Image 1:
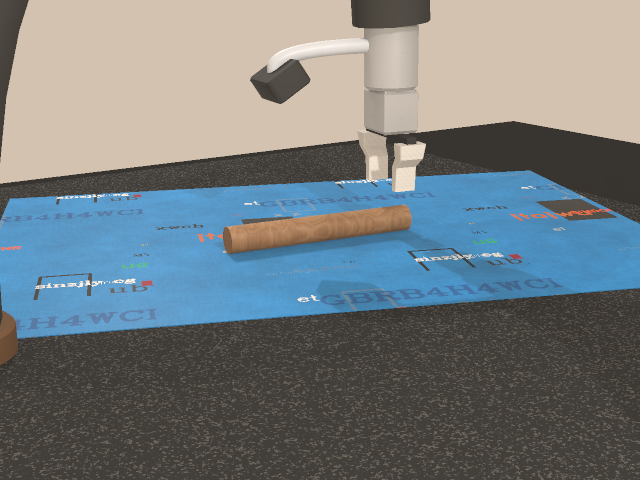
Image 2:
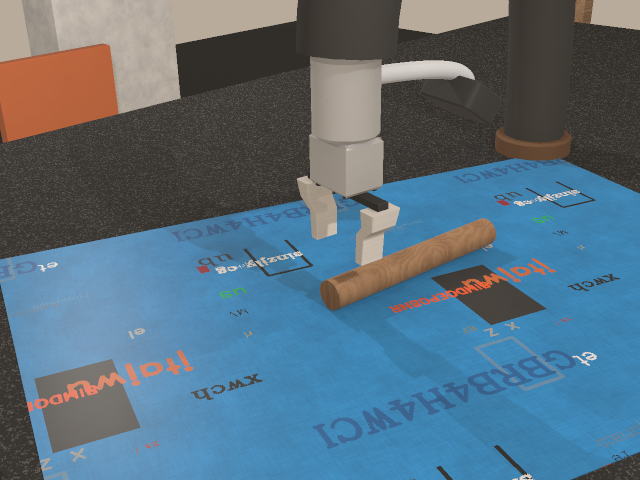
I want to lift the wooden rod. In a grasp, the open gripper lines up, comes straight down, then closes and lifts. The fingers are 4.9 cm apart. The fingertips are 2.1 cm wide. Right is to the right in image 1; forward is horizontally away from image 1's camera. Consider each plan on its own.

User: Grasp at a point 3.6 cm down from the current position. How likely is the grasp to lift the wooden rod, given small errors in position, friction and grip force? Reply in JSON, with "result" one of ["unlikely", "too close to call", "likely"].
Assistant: {"result": "likely"}

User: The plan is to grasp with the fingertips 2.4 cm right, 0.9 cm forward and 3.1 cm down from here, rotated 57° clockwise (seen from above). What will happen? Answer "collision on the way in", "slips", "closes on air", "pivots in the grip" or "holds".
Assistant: collision on the way in

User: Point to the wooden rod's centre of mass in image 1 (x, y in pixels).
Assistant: [320, 228]

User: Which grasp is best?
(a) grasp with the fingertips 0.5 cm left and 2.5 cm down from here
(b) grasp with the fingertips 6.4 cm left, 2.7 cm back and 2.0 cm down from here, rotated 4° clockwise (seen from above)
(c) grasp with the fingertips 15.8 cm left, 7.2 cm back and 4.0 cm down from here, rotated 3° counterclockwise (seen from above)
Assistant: (c)

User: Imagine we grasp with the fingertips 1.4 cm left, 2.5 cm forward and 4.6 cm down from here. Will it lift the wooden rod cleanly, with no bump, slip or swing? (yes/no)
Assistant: no

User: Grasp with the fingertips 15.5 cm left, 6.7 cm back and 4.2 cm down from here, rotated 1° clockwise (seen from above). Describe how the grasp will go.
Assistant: It's held firmly, and lifts cleanly.

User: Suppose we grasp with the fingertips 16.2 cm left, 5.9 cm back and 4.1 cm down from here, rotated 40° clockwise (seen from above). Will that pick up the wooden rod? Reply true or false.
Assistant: false

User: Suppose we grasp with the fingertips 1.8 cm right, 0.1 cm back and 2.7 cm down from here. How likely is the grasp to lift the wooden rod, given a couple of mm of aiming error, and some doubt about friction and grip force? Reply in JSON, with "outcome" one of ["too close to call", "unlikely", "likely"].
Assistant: {"outcome": "too close to call"}

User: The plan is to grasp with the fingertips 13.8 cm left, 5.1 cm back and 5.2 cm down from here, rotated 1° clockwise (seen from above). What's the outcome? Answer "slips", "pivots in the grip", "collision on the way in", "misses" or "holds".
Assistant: collision on the way in

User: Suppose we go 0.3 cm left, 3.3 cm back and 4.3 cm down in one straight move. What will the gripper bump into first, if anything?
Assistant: The wooden rod
